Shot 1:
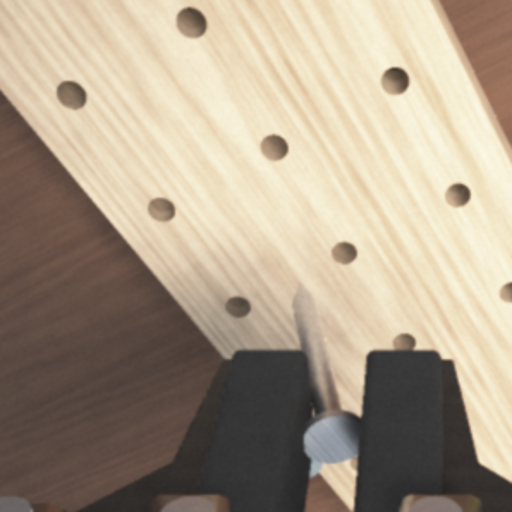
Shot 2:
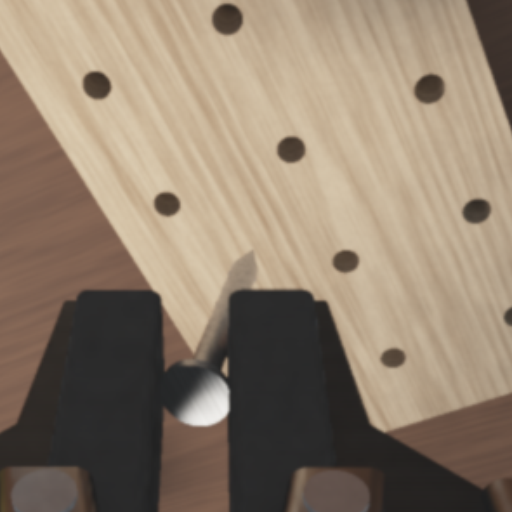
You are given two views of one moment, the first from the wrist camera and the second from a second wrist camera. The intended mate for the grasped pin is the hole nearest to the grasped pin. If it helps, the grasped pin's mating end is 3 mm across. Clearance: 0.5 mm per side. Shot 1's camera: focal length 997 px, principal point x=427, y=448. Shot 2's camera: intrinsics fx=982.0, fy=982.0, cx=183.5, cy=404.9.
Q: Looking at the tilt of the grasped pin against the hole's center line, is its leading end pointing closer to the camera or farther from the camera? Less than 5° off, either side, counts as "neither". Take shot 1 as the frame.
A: neither
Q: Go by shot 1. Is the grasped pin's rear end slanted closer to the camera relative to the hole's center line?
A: No
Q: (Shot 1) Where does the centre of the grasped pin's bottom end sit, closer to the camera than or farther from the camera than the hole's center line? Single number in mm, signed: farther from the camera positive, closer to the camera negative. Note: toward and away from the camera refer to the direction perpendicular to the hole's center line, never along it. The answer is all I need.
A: 2.3
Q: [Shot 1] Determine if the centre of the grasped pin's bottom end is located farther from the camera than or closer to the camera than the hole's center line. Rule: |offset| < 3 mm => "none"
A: none
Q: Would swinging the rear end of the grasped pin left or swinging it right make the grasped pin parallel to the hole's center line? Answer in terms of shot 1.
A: Left
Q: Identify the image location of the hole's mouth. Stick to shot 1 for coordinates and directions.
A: x=274, y=147
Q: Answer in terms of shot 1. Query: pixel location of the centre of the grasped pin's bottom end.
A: x=299, y=283
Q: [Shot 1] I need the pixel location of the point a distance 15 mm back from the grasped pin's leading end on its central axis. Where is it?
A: x=317, y=360
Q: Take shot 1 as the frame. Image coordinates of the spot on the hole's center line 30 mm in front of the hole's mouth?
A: x=264, y=255
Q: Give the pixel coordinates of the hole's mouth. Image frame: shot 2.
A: x=291, y=149
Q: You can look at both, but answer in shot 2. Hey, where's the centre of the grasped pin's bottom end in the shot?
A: x=252, y=251
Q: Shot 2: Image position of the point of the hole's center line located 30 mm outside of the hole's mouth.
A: x=287, y=266
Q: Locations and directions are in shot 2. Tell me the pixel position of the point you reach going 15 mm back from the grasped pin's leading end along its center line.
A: x=224, y=321
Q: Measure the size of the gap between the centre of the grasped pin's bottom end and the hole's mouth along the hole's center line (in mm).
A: 31.9
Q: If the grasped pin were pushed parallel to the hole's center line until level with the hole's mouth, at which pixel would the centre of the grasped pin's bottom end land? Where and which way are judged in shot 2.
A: x=263, y=129
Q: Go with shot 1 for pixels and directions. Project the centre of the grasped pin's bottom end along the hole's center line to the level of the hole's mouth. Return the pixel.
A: x=303, y=165
